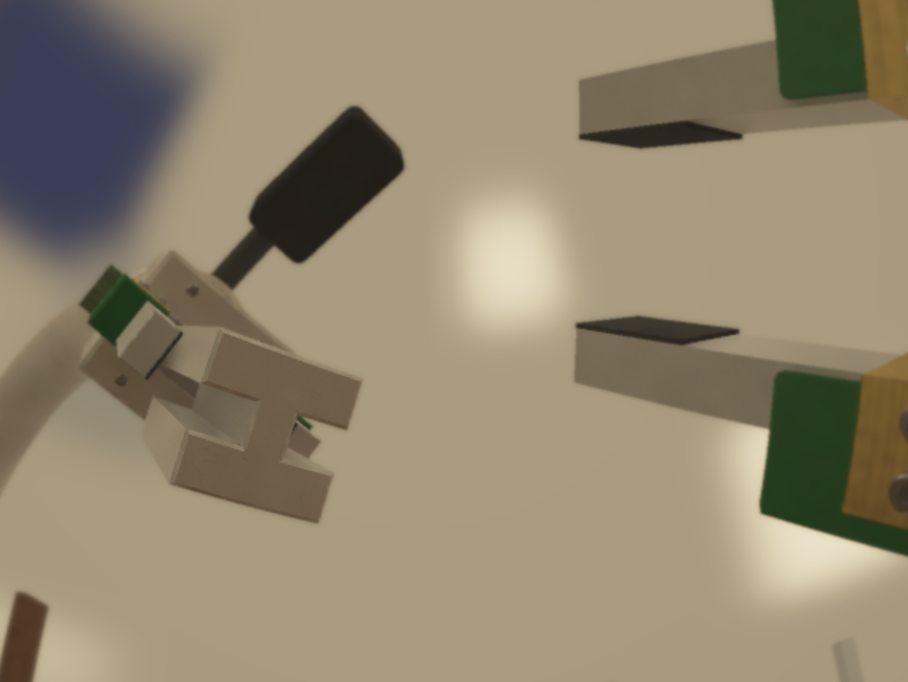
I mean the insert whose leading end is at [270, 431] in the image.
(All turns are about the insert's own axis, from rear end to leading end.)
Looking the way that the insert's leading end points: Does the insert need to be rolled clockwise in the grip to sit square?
No
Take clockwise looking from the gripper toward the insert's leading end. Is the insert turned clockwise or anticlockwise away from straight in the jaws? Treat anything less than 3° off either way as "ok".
Clockwise
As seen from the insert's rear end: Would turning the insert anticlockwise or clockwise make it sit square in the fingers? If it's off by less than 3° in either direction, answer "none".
Anticlockwise
